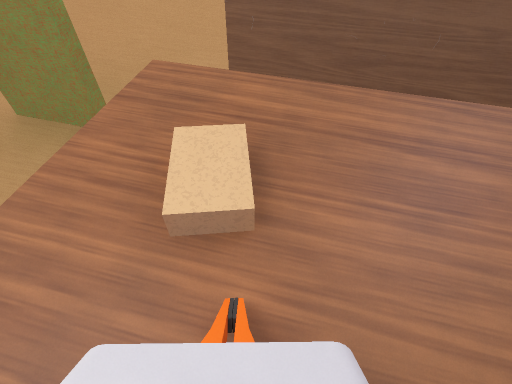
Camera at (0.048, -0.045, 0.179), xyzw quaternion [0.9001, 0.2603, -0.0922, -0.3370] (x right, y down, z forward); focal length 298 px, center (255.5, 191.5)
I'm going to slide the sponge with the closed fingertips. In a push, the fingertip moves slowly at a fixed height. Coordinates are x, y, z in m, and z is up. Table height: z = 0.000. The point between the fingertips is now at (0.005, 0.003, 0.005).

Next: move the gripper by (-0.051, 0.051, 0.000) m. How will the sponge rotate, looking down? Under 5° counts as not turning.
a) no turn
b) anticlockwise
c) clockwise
a

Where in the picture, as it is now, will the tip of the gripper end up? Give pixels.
(217, 208)

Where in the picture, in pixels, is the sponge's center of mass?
(211, 174)
